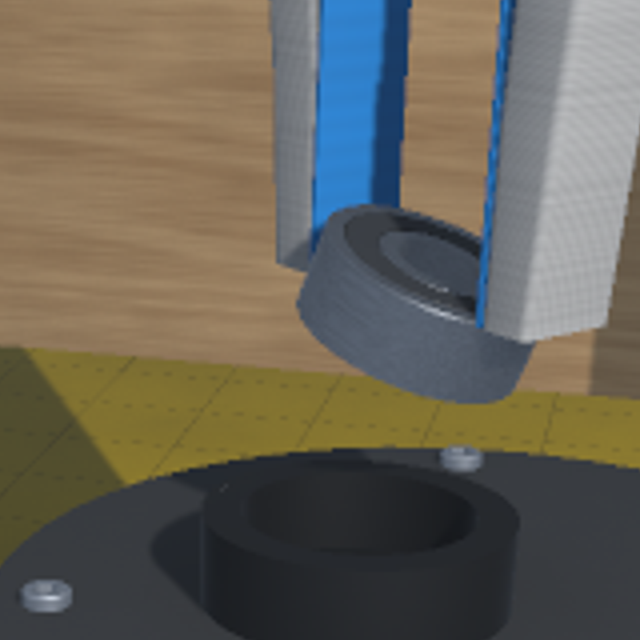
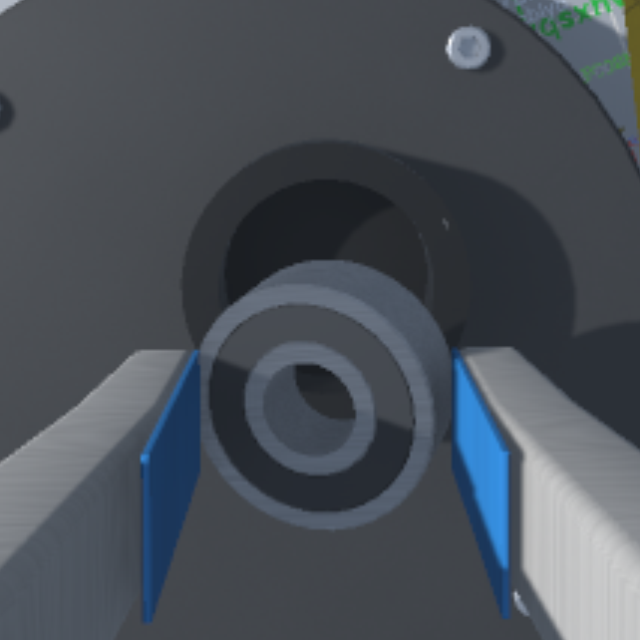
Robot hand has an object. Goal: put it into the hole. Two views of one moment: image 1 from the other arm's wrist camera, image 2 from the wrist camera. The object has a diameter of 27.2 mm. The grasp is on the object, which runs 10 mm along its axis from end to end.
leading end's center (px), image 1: [407, 339]
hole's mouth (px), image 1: [359, 511]
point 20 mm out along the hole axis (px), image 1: [369, 344]
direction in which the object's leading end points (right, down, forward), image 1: [-0.31, 0.76, 0.57]
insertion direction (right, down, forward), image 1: [-0.02, 0.90, 0.44]
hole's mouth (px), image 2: [326, 286]
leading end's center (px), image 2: [337, 376]
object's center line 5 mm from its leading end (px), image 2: [323, 392]
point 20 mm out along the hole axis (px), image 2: [326, 316]
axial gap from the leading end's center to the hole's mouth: 19.2 mm
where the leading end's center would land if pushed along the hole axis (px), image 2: [335, 340]
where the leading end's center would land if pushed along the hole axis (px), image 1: [397, 497]
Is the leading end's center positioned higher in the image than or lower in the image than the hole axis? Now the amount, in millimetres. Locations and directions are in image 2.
7.0 mm lower
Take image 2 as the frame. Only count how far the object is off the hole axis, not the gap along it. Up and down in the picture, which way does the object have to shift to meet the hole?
Up
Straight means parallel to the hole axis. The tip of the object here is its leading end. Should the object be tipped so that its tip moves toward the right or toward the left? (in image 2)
Its tip should move toward the left.
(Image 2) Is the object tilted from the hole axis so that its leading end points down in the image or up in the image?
up
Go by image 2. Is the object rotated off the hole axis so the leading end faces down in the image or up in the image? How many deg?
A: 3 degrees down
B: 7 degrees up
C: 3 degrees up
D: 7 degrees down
B
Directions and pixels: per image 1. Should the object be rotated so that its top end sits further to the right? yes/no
no
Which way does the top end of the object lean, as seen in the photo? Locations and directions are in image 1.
Right
